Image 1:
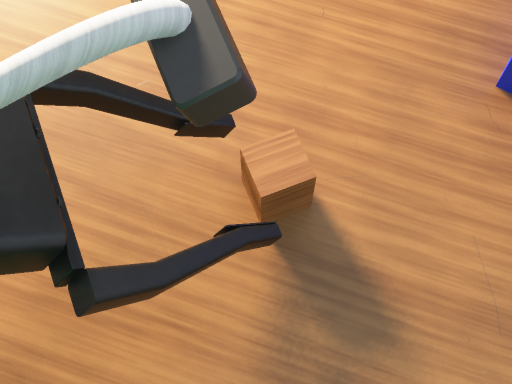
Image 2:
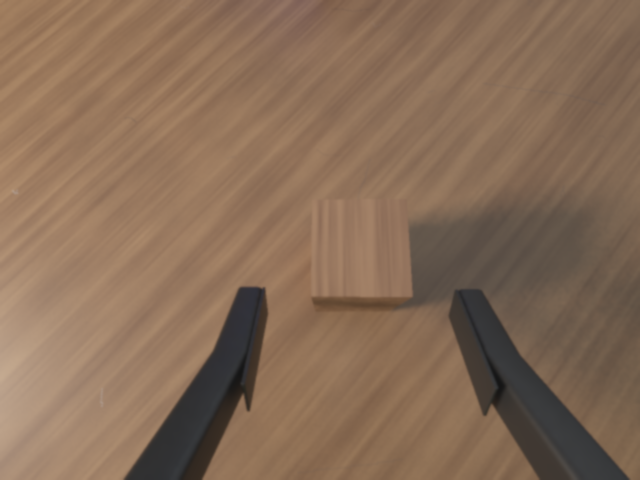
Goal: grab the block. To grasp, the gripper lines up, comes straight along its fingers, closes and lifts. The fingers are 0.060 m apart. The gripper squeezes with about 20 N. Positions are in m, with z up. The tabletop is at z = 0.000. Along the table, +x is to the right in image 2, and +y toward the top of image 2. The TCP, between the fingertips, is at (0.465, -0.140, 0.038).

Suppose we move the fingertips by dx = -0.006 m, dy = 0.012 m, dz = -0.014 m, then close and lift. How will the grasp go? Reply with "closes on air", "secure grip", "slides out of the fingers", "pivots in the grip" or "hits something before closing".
secure grip

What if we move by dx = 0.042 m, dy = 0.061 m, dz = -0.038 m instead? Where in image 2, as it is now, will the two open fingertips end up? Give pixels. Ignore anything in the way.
(374, 178) and (505, 179)

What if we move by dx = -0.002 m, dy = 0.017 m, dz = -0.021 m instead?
(270, 262) and (424, 264)
